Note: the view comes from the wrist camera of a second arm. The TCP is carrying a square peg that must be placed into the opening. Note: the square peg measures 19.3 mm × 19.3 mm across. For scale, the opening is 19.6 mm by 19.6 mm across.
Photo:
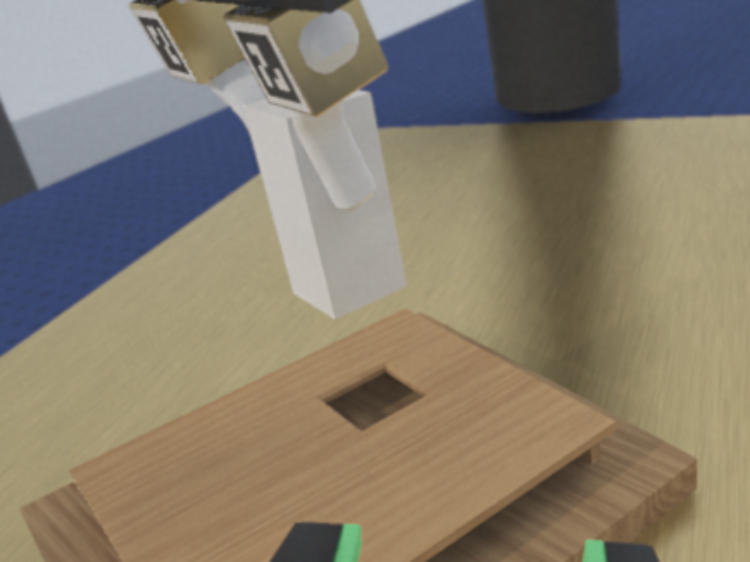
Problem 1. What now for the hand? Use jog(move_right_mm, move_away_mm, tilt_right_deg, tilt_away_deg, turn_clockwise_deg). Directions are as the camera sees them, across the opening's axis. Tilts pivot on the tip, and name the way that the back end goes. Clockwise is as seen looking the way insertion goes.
jog(0.0, 0.0, 0, 0, 0)
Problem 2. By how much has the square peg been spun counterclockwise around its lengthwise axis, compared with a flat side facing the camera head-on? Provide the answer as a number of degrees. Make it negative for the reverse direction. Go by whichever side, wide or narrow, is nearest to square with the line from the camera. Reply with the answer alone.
+26
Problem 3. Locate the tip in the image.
[349, 289]
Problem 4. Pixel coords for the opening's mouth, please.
[373, 394]
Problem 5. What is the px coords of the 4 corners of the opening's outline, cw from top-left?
[320, 397], [384, 364], [427, 392], [361, 428]
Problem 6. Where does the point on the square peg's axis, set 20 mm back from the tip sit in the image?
[331, 209]
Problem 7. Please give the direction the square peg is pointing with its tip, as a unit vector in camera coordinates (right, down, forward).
[0.12, 0.86, 0.50]
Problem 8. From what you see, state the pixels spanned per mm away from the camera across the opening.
2.2
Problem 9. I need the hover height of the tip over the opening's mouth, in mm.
29.9 mm
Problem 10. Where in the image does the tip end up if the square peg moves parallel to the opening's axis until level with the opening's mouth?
[373, 394]
